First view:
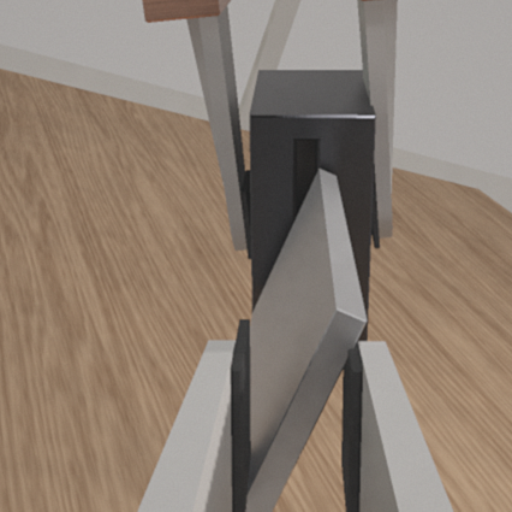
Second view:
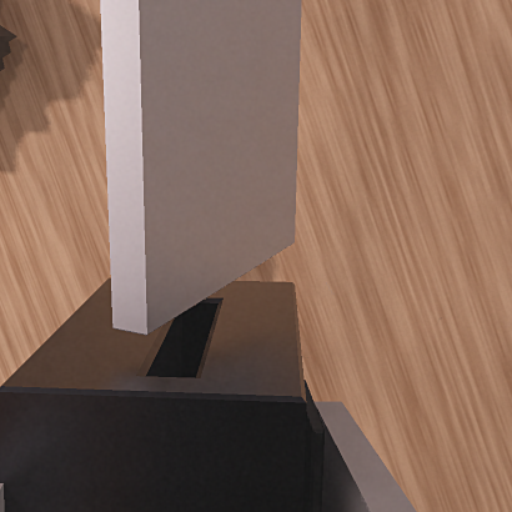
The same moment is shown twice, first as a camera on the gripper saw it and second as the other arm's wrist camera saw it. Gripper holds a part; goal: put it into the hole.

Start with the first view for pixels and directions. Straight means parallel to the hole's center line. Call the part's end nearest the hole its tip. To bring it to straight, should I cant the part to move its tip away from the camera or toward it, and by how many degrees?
Tip toward the camera, 8°
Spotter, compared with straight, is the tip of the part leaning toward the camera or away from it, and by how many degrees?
Away from the camera, 8°
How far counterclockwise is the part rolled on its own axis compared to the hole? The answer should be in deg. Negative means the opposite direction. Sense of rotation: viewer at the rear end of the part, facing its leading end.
-24
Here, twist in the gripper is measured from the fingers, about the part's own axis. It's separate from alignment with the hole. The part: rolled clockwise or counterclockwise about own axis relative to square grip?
clockwise
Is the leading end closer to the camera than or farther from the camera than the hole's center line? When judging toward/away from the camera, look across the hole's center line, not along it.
farther
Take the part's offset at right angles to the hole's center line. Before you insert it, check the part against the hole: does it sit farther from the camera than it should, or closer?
Farther
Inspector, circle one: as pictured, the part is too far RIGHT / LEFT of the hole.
Left
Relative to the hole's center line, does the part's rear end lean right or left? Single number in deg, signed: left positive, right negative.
0
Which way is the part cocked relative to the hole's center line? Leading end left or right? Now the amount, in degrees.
0°
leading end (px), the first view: x=293, y=246
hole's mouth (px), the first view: x=306, y=220
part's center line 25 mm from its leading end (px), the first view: x=292, y=277
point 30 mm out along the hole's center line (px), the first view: x=306, y=274
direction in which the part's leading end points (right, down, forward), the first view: [0.02, -0.23, 0.97]
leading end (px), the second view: x=215, y=281
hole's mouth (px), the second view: x=187, y=330
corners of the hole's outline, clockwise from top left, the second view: x=182, y=297, x=218, y=298, x=194, y=376, x=143, y=374
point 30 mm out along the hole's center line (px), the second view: x=189, y=66
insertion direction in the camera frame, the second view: [-0.01, 0.98, 0.19]
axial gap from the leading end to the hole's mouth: 5.1 mm
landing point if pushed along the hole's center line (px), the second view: x=214, y=322
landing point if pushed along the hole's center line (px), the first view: x=293, y=237
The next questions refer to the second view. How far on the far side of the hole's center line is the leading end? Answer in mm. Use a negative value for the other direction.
4.1
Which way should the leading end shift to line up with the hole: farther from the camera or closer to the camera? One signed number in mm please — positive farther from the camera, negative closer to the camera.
-4.1
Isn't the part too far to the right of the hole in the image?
Yes
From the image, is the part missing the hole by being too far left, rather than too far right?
No
